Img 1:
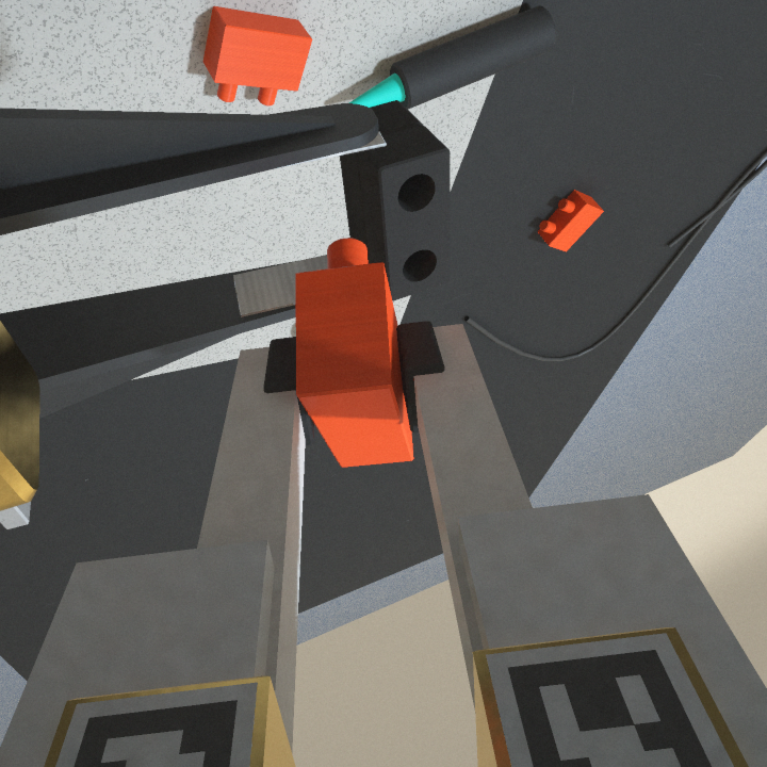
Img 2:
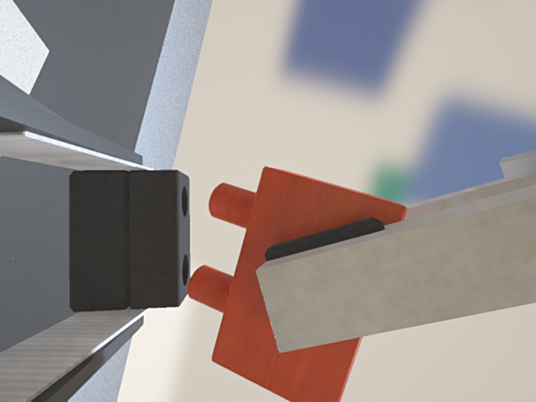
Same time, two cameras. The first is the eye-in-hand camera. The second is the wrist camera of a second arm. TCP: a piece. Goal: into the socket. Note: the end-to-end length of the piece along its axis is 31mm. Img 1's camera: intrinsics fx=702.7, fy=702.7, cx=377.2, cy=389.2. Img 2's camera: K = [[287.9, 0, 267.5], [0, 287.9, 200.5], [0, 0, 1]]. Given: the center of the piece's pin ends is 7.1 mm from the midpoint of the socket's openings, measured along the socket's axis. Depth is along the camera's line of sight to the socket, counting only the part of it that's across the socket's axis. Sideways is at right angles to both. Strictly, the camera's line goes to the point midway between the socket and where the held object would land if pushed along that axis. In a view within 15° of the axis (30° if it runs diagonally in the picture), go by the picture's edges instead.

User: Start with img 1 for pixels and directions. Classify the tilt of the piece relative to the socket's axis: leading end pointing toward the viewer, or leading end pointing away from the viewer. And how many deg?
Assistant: 9 deg toward
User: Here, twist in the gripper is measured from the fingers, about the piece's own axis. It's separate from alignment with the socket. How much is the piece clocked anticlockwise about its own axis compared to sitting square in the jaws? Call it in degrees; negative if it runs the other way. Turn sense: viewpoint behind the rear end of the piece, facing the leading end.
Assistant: 5
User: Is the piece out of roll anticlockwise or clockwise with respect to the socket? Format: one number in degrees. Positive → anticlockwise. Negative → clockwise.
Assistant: 8
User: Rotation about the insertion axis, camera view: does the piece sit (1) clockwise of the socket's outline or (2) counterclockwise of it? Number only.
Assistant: 2
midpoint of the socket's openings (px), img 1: (418, 231)
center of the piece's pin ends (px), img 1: (355, 274)
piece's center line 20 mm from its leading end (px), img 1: (359, 372)
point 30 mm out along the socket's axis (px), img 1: (494, 322)
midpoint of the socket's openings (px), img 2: (185, 235)
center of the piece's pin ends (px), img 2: (206, 240)
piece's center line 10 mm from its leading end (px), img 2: (252, 258)
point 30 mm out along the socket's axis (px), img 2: (303, 232)
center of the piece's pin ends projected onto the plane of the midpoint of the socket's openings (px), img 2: (168, 241)
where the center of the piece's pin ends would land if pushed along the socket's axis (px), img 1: (341, 253)
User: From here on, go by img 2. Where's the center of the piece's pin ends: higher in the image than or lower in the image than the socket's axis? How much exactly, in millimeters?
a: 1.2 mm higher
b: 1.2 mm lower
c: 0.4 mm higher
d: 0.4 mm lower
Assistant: b
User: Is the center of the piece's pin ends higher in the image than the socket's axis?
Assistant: no
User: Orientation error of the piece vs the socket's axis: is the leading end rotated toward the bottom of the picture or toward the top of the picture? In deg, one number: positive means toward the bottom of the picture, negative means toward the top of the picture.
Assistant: -20
